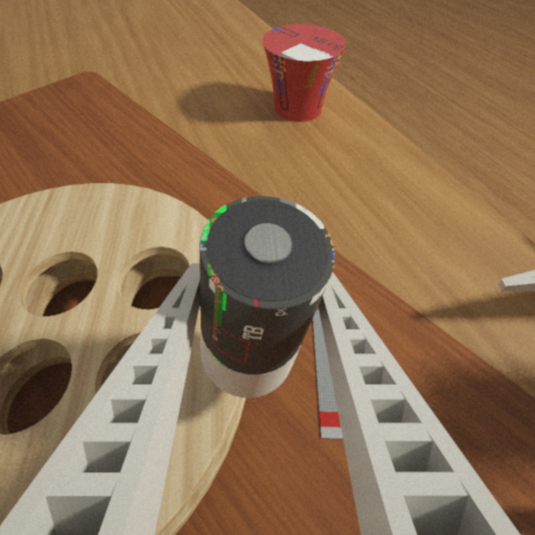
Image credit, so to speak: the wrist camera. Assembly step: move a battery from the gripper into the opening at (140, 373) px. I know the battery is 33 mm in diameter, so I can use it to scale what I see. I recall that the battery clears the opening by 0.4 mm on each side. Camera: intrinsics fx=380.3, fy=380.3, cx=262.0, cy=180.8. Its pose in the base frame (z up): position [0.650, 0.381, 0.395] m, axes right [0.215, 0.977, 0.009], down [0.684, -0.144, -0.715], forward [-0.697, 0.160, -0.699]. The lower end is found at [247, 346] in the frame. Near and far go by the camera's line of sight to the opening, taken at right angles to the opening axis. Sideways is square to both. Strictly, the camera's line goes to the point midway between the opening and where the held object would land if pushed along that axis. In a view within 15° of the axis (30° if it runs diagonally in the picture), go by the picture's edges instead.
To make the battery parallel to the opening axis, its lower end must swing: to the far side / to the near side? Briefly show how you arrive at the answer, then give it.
Lower end at [247, 346]
50 mm back along its center line: [263, 269]
If it were straight, that would be at [244, 268]
The difference has a component of 7.1 px to the near side
At about 3.37 px/mm, that's 7.1 / 3.37 = 2.1 mm
Its top leans asin(2.1 / 50) = 2° that way, so its lower end points to the far side
Final answer: near side
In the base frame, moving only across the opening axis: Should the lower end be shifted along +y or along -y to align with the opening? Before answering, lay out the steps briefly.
Move right ≈ -38.9 mm, along [-0.21, 0.98, 0.00]
Move to the far side ≈ 15.9 mm, along [-0.98, -0.21, 0.00]
y: -38.9 × 0.98 + 15.9 × -0.21 = -41.5 mm
Final answer: -y
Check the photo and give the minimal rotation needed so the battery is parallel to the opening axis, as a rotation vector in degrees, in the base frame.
[6, -1, 0]
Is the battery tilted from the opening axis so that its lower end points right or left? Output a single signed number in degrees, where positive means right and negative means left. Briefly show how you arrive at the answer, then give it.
Lower end at [247, 346]
50 mm back along its center line: [263, 269]
If it were straight, that would be at [244, 268]
The difference has a component of 16.9 px right
At about 3.74 px/mm, that's 16.9 / 3.74 = 4.5 mm
Its top leans asin(4.5 / 50) = 5° that way, so its lower end points left
Final answer: -5
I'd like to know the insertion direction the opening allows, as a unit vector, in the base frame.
[0.00, 0.00, -1.00]
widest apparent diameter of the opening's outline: 101 px
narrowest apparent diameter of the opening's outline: 80 px
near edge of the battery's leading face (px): [267, 394]
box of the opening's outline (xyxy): [95, 331, 184, 423]
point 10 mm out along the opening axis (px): [134, 364]
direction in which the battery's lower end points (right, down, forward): [-0.11, 0.71, 0.70]
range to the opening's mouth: 17.2 cm
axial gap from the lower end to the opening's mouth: 21.2 mm
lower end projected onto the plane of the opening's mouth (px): [248, 369]
